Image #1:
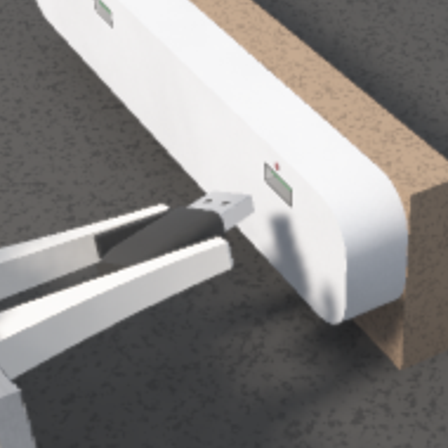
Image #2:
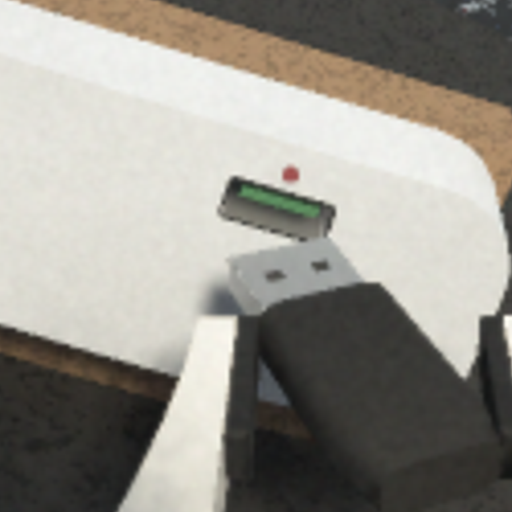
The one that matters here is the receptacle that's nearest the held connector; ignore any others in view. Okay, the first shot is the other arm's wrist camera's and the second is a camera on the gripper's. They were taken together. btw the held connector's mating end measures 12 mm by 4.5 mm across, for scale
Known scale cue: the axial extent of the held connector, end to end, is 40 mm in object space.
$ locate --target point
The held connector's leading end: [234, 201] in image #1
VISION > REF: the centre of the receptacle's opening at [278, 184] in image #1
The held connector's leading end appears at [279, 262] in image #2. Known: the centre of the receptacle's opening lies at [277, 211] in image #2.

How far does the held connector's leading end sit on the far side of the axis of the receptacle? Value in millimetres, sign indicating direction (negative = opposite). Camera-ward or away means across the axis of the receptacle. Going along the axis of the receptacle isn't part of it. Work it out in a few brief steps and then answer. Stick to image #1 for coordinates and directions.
Image #1: tip at [234, 201], receptacle at [278, 184]
Image #2: tip at [279, 262], receptacle at [277, 211]
Let g be the gap along the axis, d the offset away from image #1's camera, and s the offset downward in image #1
s ≈ 0.1 mm
In image #1 it looks 10.9 mm out along the axis: 0.92 g + 0.4 d = 10.9
In image #2 it looks 0.7 mm across the axis (right is positive): -0.89 d + 0.45 s = 0.7
Solving: g = 12.2 mm, d = -0.7 mm
Answer: -0.7
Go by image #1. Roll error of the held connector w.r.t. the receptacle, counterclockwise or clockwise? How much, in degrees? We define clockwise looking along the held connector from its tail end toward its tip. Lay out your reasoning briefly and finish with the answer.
Across its tip, its midline runs from [232, 192] to [236, 209]
Matched to the receptacle, that would run from [234, 192] to [234, 209]
So it's rolled about 18° counterclockwise
Answer: counterclockwise, 18 deg
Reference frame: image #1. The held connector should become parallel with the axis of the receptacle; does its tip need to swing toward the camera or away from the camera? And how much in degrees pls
toward, 21 deg
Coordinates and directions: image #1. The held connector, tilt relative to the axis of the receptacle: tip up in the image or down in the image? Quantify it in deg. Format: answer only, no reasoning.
up, 10 deg
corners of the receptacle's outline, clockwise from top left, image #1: [264, 163], [291, 189], [291, 206], [265, 180]
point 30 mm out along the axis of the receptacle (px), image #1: [164, 225]
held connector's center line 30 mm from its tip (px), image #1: [148, 256]
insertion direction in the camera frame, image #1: [0.87, -0.33, 0.37]
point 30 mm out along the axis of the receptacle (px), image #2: [265, 353]
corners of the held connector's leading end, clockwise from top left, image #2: [227, 256], [329, 234], [329, 268], [228, 290]
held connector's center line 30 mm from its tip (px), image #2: [395, 418]
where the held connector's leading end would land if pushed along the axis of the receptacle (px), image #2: [283, 210]
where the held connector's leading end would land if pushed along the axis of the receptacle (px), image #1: [279, 184]
